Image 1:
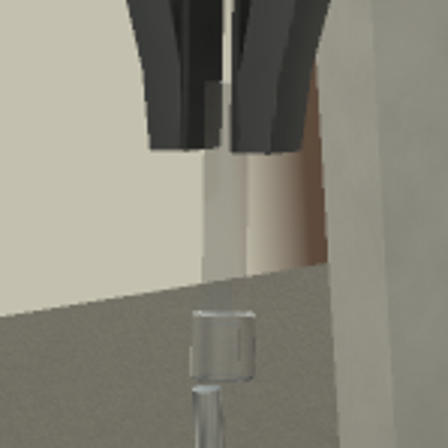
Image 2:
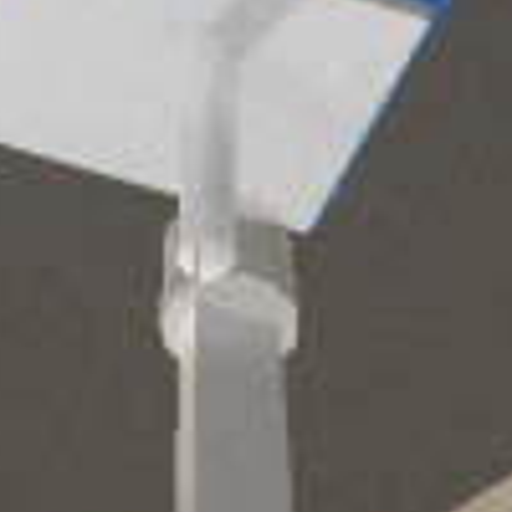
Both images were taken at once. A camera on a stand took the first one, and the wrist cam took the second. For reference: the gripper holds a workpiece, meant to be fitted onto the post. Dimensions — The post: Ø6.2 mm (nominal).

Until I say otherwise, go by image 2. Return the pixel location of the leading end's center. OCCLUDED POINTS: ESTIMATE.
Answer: [227, 245]

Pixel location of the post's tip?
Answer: [206, 258]

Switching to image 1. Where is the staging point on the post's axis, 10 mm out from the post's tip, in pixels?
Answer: [203, 342]

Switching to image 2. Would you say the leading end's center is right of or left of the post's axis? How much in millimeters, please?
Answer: Right, 2.1 mm

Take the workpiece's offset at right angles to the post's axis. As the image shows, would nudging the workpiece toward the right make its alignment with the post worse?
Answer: Yes

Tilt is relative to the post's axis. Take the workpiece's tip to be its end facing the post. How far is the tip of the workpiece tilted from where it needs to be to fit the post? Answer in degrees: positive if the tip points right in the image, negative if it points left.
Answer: -1.5°

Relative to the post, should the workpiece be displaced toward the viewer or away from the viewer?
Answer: Away from the viewer

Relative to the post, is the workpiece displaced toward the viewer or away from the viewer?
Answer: Toward the viewer

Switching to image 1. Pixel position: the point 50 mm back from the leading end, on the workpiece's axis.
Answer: [226, 139]

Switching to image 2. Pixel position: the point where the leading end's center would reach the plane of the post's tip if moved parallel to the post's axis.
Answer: [227, 234]

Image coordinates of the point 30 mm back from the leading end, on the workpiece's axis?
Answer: [232, 445]

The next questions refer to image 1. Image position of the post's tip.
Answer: [206, 388]

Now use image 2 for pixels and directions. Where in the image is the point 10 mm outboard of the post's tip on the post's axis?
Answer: [204, 328]

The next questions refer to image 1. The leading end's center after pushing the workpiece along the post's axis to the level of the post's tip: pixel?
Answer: [222, 384]

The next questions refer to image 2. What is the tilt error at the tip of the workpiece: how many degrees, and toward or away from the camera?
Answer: 8.1° away from the camera

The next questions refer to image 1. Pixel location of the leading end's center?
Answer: [222, 378]

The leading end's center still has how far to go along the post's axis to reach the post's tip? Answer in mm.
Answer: 1.5 mm

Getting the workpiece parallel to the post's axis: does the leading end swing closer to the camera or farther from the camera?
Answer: Farther

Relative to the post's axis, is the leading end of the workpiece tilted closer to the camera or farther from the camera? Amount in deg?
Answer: Closer, 6.7 degrees
